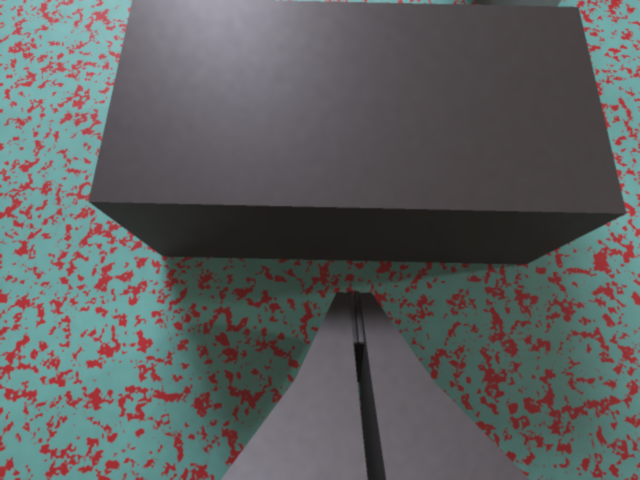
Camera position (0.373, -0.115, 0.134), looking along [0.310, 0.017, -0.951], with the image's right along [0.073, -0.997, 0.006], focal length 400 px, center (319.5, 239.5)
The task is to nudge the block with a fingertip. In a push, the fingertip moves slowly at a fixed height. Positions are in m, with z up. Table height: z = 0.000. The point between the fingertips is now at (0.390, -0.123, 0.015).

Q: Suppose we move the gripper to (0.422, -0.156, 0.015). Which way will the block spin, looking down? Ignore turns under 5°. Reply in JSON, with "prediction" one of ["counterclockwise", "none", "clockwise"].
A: {"prediction": "counterclockwise"}

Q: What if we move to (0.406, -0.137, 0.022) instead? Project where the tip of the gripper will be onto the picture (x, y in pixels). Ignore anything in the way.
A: (403, 256)

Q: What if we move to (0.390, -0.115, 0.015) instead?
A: (323, 308)
